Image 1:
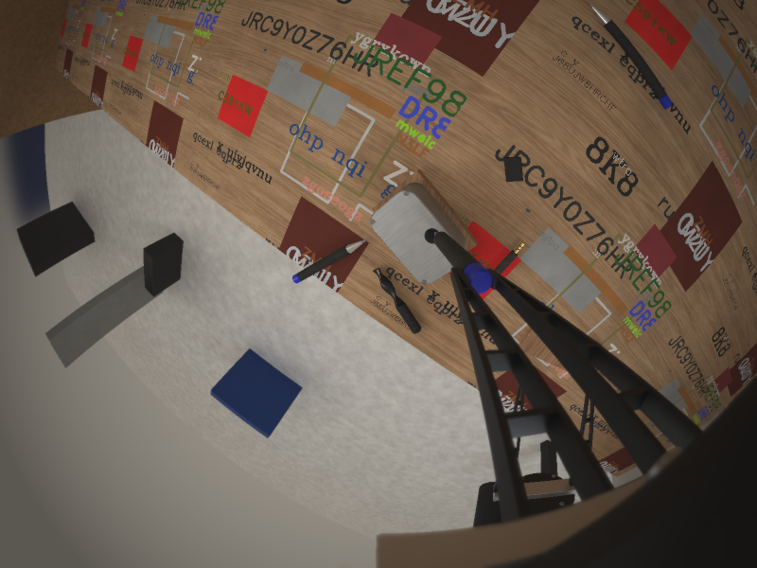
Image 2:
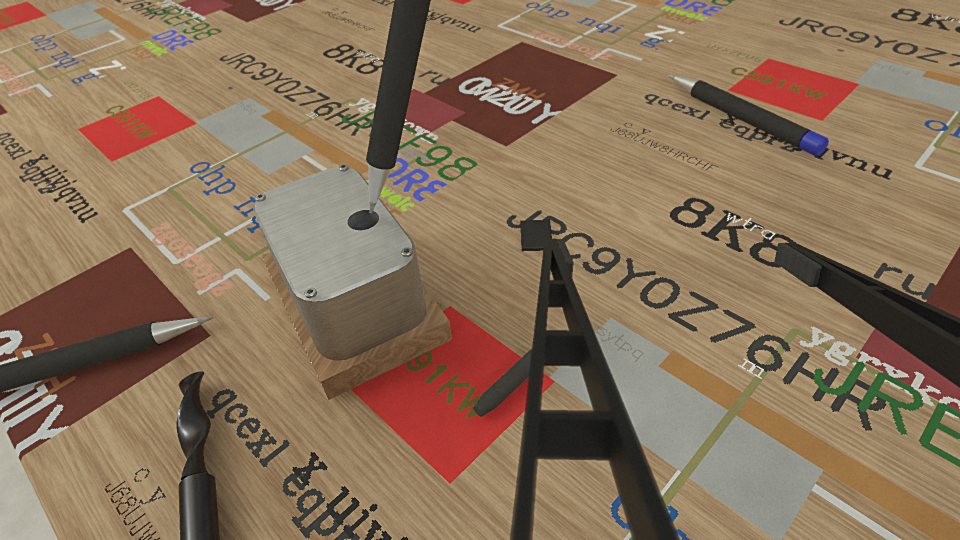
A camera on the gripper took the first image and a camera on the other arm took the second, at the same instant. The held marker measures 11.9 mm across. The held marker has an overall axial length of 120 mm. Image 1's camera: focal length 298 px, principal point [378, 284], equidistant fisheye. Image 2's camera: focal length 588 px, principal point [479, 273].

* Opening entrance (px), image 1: [432, 236]
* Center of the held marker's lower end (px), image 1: [435, 233]
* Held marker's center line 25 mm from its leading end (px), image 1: [441, 239]
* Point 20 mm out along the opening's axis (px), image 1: [428, 244]
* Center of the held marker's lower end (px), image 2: [370, 212]
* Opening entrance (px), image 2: [363, 219]
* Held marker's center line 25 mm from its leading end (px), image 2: [380, 162]
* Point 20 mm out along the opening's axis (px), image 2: [353, 182]
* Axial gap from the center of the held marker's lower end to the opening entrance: 1.6 mm
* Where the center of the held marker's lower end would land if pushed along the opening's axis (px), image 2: [371, 215]
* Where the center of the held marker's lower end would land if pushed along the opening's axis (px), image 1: [435, 232]
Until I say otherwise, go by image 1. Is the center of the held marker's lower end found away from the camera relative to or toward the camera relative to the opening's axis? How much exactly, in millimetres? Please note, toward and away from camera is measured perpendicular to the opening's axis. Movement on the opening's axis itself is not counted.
4.1 mm toward
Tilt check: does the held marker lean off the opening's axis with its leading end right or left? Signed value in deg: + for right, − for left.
-13
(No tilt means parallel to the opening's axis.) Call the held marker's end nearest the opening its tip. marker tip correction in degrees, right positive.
13
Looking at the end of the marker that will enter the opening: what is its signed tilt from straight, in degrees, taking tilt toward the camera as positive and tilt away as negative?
-15°
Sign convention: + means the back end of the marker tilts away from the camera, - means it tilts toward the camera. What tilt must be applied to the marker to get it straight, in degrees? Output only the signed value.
+15
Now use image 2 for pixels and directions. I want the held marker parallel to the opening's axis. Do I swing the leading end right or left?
Right
